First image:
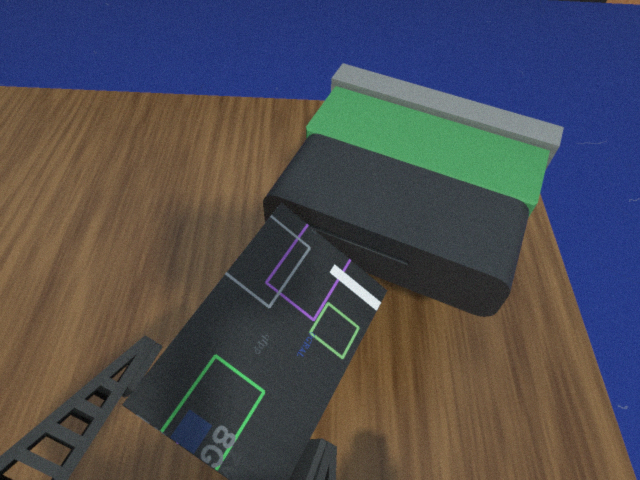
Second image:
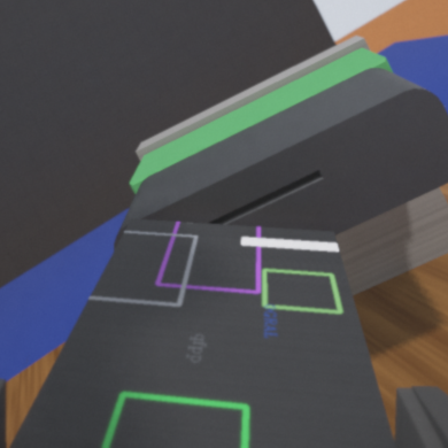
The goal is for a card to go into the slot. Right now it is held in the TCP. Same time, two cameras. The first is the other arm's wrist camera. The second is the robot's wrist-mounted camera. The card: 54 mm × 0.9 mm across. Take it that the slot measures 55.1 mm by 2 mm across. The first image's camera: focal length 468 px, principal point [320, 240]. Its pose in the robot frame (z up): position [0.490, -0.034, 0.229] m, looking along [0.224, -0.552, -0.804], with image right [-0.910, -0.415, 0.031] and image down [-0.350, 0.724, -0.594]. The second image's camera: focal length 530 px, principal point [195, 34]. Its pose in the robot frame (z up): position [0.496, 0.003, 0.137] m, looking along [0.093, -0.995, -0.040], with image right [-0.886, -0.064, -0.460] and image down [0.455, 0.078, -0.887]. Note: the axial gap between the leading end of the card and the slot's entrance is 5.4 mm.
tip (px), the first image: [335, 247]
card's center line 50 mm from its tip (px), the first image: [266, 355]

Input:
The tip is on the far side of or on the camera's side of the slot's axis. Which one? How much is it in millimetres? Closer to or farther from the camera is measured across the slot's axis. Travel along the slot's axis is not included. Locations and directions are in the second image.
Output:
0 mm
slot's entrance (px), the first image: [340, 237]
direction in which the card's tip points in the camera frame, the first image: [0.47, -0.70, 0.54]
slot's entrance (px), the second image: [230, 217]
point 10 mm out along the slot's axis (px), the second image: [230, 233]
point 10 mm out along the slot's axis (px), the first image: [330, 256]

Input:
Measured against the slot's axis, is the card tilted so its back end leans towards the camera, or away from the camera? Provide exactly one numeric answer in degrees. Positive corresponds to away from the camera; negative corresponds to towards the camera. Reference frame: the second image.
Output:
2

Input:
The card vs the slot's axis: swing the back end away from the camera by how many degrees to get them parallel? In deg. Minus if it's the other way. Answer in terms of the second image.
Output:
-2
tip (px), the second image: [230, 226]
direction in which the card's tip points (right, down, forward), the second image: [0.12, -0.11, 0.99]
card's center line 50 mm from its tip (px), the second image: [214, 359]
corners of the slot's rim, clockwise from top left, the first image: [279, 212], [407, 260], [406, 263], [279, 215]

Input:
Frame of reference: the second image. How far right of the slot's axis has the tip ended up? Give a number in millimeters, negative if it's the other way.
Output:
0
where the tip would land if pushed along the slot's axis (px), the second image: [230, 217]
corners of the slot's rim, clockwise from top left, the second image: [142, 254], [317, 171], [321, 178], [145, 261]
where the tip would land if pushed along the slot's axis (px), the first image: [340, 237]

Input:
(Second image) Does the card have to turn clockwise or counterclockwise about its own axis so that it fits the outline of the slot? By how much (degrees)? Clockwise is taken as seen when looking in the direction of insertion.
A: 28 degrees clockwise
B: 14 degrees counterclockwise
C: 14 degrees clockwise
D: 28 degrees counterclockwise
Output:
D

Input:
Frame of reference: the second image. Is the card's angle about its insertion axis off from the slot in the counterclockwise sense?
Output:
No.

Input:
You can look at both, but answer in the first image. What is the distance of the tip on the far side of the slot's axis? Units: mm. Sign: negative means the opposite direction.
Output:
0

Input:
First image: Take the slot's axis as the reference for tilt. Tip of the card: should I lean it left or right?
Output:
Left.
